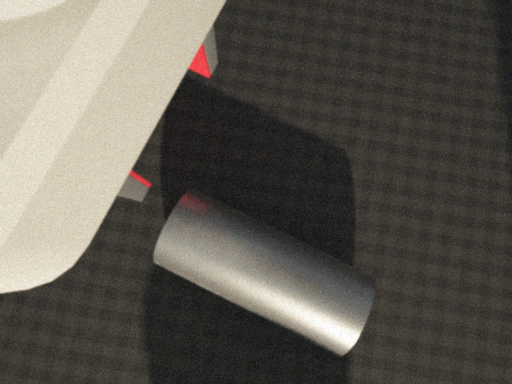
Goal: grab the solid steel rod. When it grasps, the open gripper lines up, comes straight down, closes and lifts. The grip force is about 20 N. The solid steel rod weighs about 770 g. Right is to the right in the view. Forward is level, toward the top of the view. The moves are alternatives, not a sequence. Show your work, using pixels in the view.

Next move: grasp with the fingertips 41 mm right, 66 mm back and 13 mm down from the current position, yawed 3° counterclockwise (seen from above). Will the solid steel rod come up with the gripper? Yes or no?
Open fingertips: [223, 320] and [271, 207]
Their height above the table: 11 mm
Way in: clear.
The fingers overlap it by 27 mm from their tips.
Width at the pads: 38 mm
Once gripped, the pads press on it head-on.
Weight: about 770 g
Center of mass: [263, 269], 8 mm horizontally from the middle of where it's gripped
The pads can hold that.
Answer: Yes

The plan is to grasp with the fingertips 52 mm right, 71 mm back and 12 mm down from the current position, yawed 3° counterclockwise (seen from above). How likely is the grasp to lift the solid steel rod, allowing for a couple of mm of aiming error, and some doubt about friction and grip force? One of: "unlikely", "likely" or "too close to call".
Open fingertips: [248, 333] and [294, 218]
Their height above the table: 11 mm
Way in: clear.
The fingers overlap it by 26 mm from their tips.
Width at the pads: 38 mm
Once gripped, the pads press on it head-on.
Weight: about 770 g
Center of mass: [263, 269], 5 mm horizontally from the middle of where it's gripped
The pads can hold that.
Answer: likely

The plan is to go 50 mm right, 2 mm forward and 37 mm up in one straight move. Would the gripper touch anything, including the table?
Path of the gripper's tip: [160, 119] to [269, 81]
Height above the table: 23 mm to 61 mm
Nothing is in the way.
Answer: No

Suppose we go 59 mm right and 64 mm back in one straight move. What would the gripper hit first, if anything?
Path of the gripper's tip: [160, 119] to [289, 259]
Height above the table: 23 mm to 23 mm
After 19 mm, a finger hits the solid steel rod at [170, 216].
Answer: The solid steel rod

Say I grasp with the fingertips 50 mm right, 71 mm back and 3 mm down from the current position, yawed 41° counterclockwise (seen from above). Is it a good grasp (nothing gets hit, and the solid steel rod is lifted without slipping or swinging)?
Open fingertips: [250, 212] and [284, 339]
Their height above the table: 21 mm
Way in: a finger hits the solid steel rod at [226, 215].
Answer: No

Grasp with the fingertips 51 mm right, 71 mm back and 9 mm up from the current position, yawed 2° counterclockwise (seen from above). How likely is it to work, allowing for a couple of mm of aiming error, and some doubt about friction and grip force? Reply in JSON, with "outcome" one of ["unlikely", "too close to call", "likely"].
Open fingertips: [242, 340] and [299, 213]
Their height above the table: 32 mm
Way in: clear.
The fingers overlap it by 5 mm from their tips.
They meet a corner or a slope.
That's too steep for friction to hold.
Answer: {"outcome": "unlikely"}

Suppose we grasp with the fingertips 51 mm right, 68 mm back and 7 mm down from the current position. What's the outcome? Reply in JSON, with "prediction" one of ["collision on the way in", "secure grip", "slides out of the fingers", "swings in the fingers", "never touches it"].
Open fingertips: [241, 325] and [296, 211]
Their height above the table: 16 mm
Way in: clear.
The fingers overlap it by 21 mm from their tips.
Width at the pads: 37 mm
Once gripped, the pads press on it head-on.
Weight: about 770 g
Center of mass: [263, 269], 2 mm horizontally from the middle of where it's gripped
The pads can hold that.
Answer: {"prediction": "secure grip"}

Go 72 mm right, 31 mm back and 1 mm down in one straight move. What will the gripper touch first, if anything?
Path of the gripper's tip: [160, 119] to [315, 185]
Height above the table: 23 mm to 22 mm
After 18 mm, a finger hits the solid steel rod at [174, 208].
Answer: The solid steel rod
